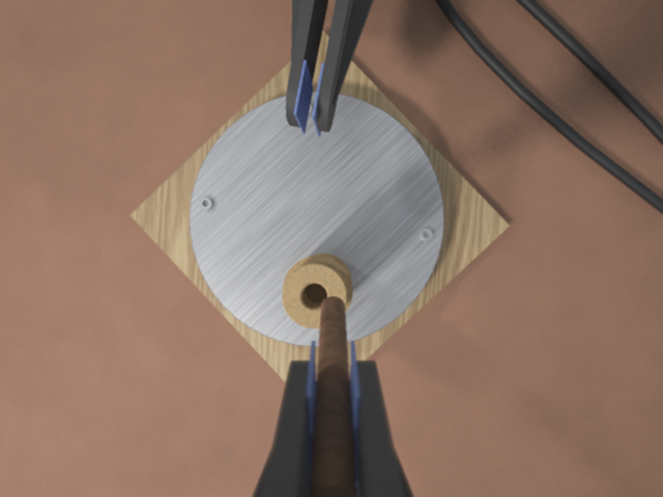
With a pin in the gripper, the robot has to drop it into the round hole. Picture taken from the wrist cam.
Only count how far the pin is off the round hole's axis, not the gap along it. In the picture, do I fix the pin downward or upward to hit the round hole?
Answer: Fix it upward in the picture.

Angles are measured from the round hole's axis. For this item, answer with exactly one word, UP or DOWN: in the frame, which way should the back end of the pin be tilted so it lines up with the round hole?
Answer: UP

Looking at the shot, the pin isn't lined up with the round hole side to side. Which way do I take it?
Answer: Left

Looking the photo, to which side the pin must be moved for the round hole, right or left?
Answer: Left

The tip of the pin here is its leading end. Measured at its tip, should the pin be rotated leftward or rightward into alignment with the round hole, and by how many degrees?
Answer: Rightward, 2°

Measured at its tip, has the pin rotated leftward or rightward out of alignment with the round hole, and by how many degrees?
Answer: Leftward, 2°

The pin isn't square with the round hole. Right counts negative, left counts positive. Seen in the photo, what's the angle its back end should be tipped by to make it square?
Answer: 2°
